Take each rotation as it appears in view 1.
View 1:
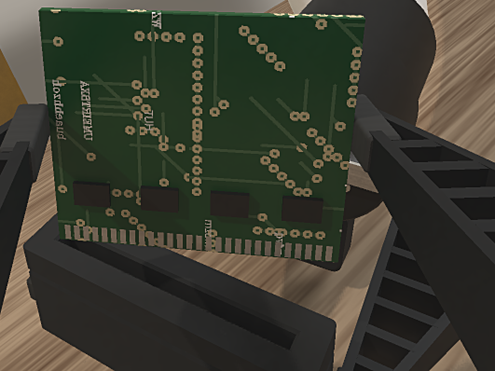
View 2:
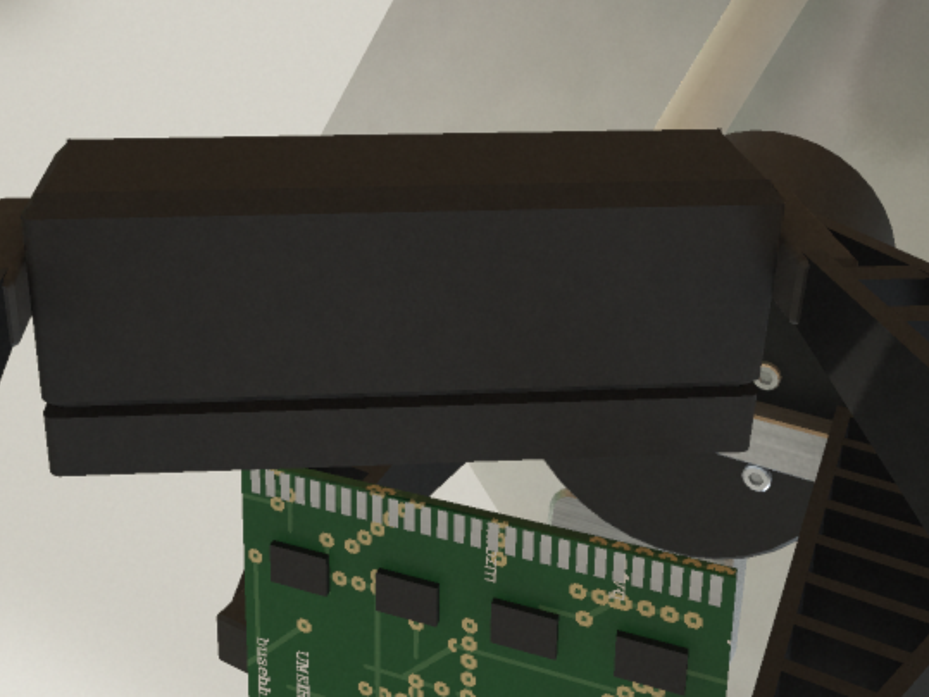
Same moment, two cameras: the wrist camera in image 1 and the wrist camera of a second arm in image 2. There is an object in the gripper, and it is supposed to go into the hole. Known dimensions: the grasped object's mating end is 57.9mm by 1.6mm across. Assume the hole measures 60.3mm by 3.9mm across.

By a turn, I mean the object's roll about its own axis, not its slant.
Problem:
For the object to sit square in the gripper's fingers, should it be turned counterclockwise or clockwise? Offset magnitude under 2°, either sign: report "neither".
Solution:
Counterclockwise

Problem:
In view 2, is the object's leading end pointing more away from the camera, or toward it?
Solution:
Toward

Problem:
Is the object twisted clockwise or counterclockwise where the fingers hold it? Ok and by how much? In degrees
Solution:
Clockwise, 10°
